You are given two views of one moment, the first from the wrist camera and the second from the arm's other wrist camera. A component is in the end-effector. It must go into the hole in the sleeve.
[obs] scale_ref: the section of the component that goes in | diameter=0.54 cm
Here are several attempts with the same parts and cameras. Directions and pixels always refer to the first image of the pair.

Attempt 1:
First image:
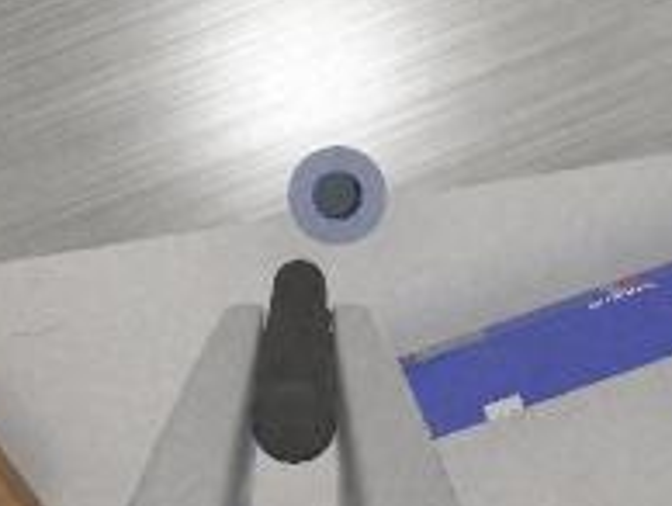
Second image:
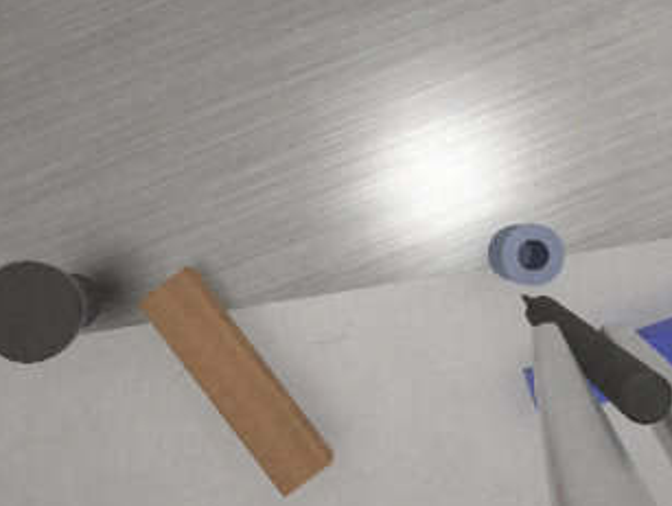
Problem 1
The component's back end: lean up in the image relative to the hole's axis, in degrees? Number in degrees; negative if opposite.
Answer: -5
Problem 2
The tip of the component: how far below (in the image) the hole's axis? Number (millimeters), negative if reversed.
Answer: 12.0
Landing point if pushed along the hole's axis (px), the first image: (299, 252)
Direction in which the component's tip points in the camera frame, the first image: [0.02, -0.12, 0.99]

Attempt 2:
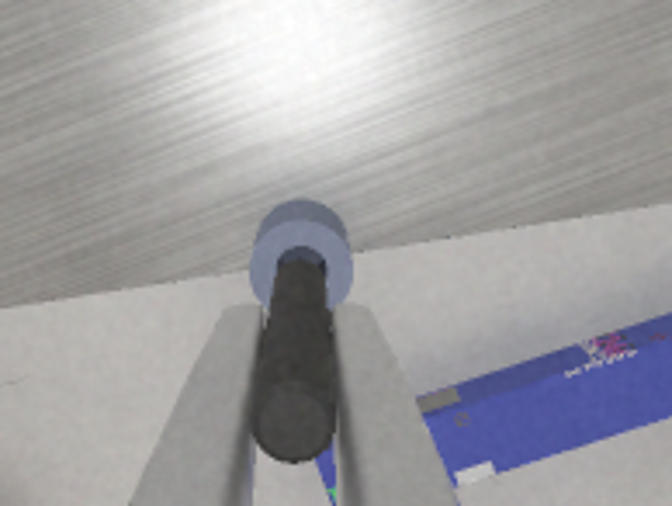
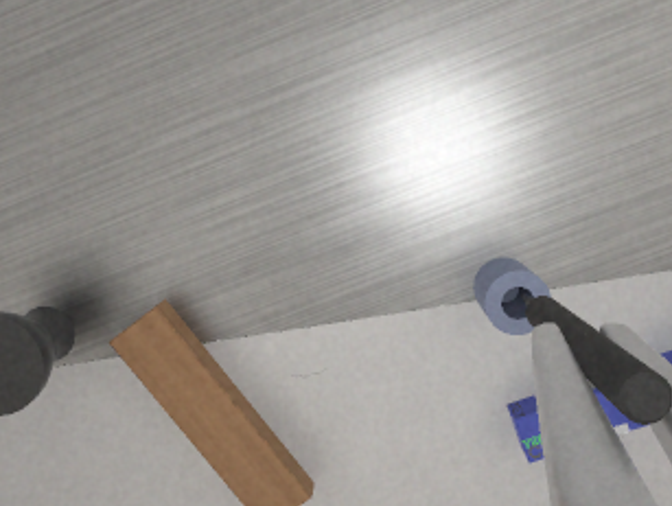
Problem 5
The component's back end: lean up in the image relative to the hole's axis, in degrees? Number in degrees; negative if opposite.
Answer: 2
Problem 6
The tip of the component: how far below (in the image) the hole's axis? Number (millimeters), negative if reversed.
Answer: -3.8
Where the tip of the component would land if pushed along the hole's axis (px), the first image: (300, 253)
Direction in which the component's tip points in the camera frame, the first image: [0.02, -0.12, 0.99]

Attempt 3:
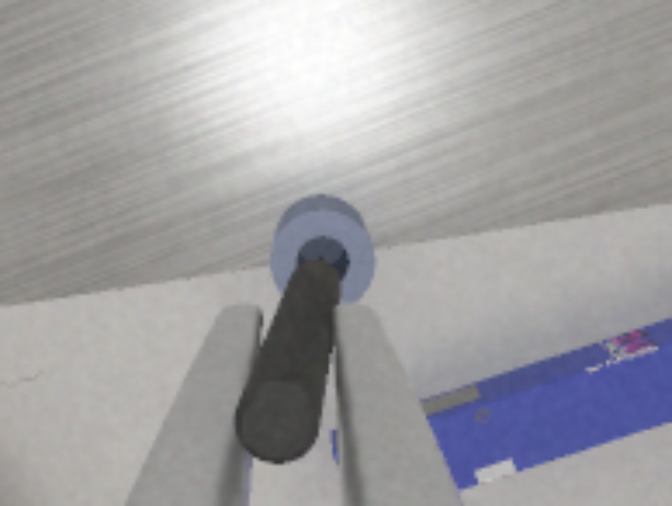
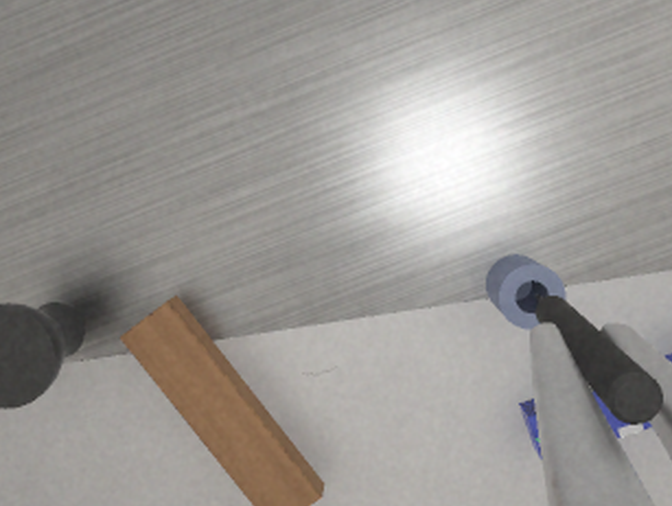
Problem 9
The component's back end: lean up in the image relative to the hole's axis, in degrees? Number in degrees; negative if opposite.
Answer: 0
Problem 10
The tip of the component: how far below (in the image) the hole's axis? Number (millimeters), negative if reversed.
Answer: -1.7
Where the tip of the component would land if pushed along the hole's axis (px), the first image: (322, 253)
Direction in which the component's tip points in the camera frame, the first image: [0.09, -0.12, 0.99]
